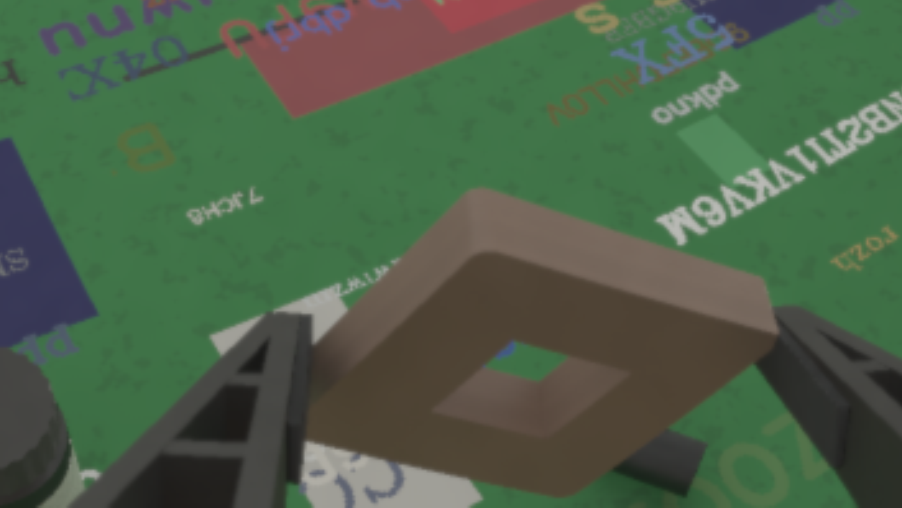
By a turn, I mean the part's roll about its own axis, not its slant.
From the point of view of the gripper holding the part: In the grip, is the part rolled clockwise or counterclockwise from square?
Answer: Clockwise

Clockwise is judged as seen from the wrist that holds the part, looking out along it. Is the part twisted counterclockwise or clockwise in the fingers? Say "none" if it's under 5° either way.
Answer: Clockwise

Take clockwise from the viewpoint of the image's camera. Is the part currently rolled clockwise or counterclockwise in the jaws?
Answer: Clockwise
